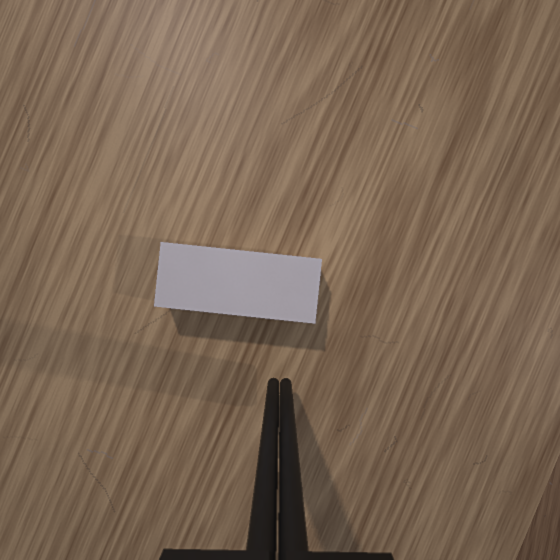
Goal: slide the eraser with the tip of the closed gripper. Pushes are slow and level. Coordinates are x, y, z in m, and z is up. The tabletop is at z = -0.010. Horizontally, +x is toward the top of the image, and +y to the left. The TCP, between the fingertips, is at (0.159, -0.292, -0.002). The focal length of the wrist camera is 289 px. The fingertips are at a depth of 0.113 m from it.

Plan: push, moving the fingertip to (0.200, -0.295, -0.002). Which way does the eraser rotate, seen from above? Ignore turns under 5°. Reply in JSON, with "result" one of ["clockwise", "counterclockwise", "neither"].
{"result": "counterclockwise"}
